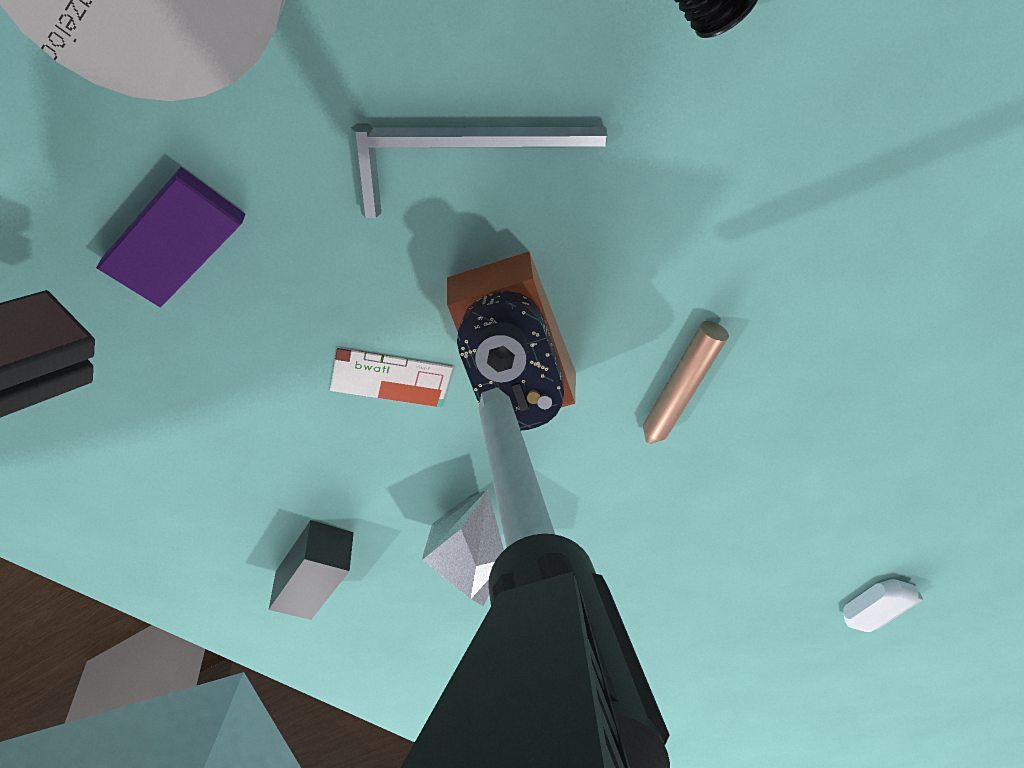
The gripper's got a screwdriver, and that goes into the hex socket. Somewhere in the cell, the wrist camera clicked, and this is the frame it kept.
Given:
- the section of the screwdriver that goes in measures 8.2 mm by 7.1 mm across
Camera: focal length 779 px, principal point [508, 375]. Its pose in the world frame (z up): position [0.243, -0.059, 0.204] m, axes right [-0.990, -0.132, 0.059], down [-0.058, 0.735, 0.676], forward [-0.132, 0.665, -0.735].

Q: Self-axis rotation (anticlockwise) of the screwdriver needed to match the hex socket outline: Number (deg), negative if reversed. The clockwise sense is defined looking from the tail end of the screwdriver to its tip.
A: 0

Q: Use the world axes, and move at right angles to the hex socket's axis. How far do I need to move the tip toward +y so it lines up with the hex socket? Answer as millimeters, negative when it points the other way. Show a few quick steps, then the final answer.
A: Move to the right ≈ -0.1 mm, along [-0.99, 0.00, 0.16]
Move away from the viewer ≈ 0.0 mm, along [0.05, 0.95, 0.30]
y: -0.1 × 0.0 + 0.0 × 0.95 = 0.0 mm
Final answer: 0.0

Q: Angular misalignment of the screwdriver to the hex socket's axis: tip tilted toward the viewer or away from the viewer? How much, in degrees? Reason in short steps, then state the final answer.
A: Tip at [493, 402]
50 mm back along its center line: [516, 485]
If it were straight, that would be at [475, 515]
The difference has a component of 33.4 px toward the viewer
At about 4.5 px/mm, that's 33.4 / 4.5 = 7.4 mm
Its tail end leans asin(7.4 / 50) = 9° that way, so its tip points away from the viewer
Final answer: 9° away

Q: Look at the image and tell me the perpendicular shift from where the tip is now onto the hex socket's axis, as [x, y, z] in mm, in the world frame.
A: [0.0, 0.0, 0.0]

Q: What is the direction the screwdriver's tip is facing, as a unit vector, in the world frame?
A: [-0.01, 0.44, -0.90]

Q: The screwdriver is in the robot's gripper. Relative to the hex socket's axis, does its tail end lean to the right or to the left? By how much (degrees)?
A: 8° right

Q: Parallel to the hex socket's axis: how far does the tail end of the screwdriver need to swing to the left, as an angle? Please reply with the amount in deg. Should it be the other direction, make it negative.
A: 8

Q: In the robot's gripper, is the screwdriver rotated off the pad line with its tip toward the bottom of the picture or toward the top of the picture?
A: down
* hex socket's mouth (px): [500, 359]
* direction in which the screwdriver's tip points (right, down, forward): [-0.10, -0.28, 0.95]
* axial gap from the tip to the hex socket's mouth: 28.0 mm
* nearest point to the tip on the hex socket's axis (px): [493, 401]
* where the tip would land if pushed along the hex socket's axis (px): [500, 359]
